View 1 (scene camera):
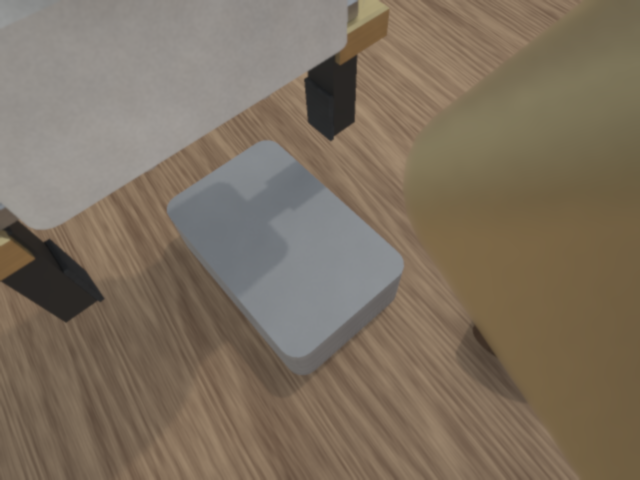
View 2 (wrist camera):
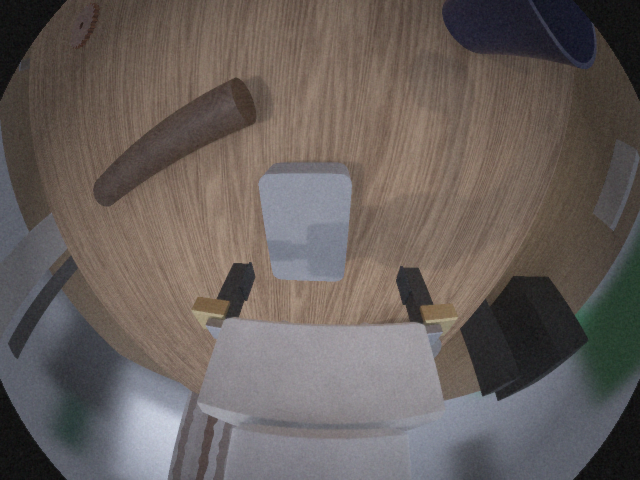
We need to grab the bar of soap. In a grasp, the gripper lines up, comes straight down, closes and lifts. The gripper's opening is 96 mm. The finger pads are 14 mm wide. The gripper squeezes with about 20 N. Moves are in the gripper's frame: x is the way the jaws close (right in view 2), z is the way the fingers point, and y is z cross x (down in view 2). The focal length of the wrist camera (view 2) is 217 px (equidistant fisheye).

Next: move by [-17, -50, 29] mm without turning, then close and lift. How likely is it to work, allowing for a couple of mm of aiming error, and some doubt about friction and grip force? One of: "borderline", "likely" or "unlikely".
likely
